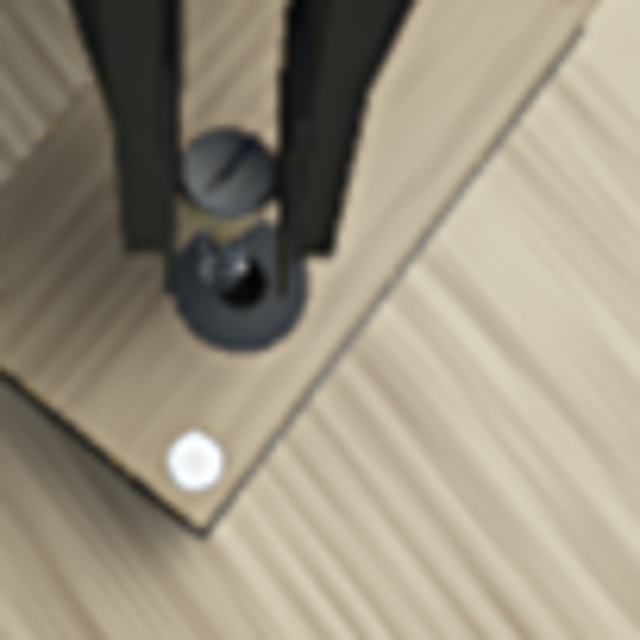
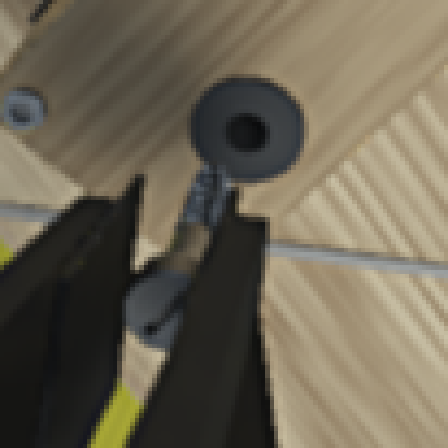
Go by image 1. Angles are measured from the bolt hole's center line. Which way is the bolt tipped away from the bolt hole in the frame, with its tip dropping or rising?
dropping
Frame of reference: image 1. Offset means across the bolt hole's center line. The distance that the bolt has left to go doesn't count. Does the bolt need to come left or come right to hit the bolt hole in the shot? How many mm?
Right, 2.6 mm
